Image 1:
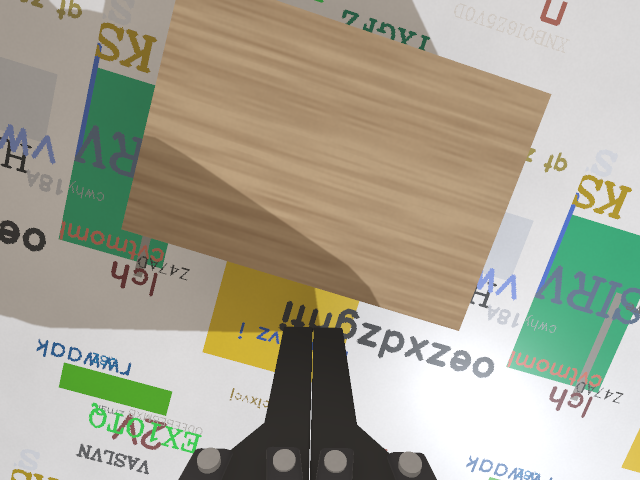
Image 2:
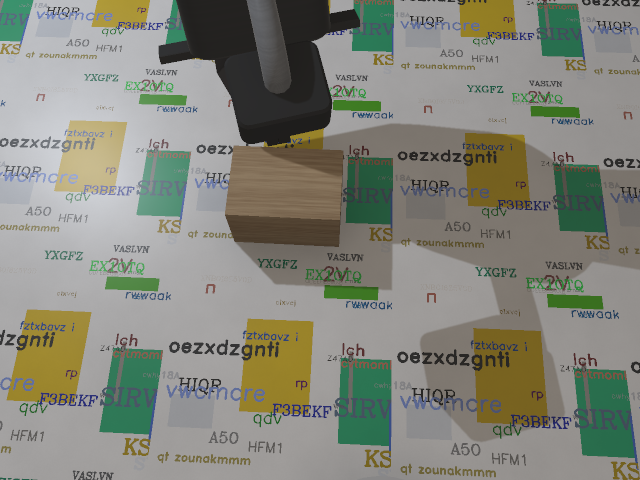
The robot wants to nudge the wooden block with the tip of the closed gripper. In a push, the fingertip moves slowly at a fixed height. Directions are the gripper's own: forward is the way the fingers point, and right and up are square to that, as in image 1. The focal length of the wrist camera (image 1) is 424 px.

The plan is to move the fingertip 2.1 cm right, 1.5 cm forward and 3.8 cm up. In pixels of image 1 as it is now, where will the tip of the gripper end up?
[390, 212]

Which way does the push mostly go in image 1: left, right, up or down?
up

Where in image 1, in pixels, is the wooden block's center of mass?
[328, 163]

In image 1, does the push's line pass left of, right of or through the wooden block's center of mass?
Right of it

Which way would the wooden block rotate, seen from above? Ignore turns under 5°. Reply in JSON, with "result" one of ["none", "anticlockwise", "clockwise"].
{"result": "anticlockwise"}
